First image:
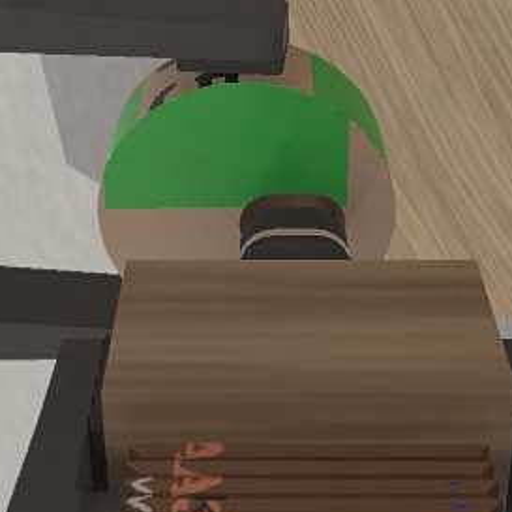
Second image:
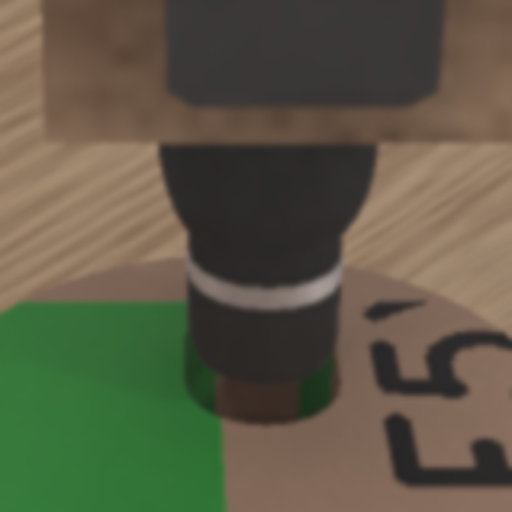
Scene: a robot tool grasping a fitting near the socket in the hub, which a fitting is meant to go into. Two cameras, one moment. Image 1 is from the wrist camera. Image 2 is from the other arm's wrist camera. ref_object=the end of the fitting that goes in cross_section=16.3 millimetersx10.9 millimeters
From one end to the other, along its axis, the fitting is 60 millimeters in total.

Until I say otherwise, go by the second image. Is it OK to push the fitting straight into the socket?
Yes. It's lined up and straight, so push it straight in.
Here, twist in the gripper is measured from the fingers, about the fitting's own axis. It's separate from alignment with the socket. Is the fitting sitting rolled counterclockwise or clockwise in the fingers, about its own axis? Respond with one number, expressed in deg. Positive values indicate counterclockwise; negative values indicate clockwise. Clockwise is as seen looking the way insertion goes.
0
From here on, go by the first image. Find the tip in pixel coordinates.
(293,234)
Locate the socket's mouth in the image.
(292,224)
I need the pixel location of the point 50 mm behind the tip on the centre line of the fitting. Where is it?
(307,497)
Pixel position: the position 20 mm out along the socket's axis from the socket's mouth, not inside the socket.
(297,306)
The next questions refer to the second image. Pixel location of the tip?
(261,328)
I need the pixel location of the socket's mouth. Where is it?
(260,359)
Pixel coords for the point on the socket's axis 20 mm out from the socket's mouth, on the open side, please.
(265,113)
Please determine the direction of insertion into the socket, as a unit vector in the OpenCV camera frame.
[0.00, 0.94, 0.33]
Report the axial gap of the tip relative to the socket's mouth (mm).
2.6 mm
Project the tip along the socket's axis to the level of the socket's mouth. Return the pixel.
(260,359)
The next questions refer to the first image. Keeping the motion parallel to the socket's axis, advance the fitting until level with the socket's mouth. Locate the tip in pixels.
(292,224)
